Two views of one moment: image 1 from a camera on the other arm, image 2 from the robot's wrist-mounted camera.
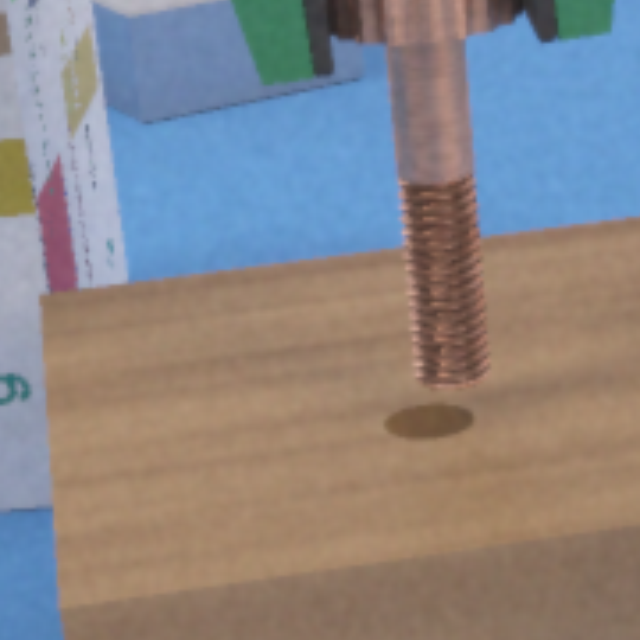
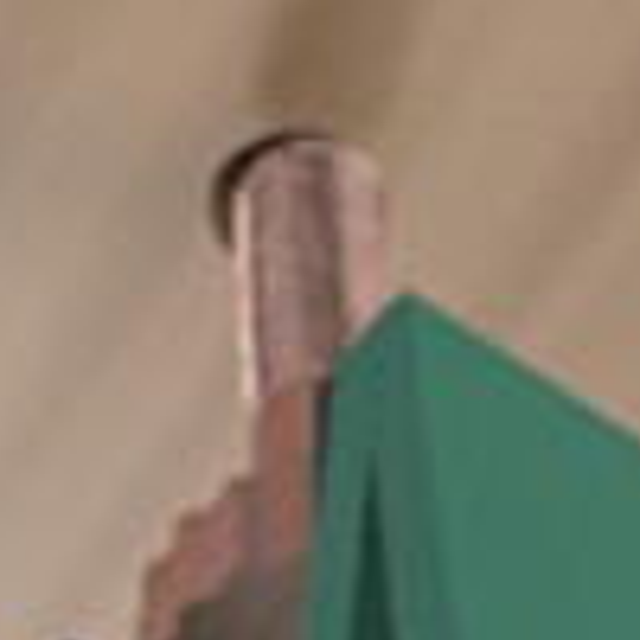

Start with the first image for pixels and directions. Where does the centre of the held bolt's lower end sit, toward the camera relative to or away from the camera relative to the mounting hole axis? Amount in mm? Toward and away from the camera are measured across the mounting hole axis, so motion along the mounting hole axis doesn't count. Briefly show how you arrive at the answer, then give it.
The first image: tip at [453, 376], mounting hole at [429, 421]
The second image: tip at [312, 200], mounting hole at [292, 205]
Let g be the gap along the axis, d the offset away from the first image's camera, and s the offset to the right in the first image
s ≈ 1.8 mm
In the first image it looks 2.7 mm out along the axis: 0.92 g + 0.38 d = 2.7
In the second image it looks -0.1 mm out along the axis: 0.52 g - 0.58 d - 0.63 s = -0.1
Solving: g = 2.7 mm, d = 0.6 mm
Final answer: away, 0.6 mm
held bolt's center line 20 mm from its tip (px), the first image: [427, 71]
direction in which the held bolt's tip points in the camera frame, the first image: [0.09, 0.92, 0.39]
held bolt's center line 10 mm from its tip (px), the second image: [323, 367]
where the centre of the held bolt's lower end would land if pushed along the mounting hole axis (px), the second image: [310, 159]
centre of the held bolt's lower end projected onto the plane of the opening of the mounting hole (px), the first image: [456, 415]
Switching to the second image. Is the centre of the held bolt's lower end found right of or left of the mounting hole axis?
right
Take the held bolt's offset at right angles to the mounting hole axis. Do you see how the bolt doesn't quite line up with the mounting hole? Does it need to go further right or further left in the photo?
It needs to go further left.
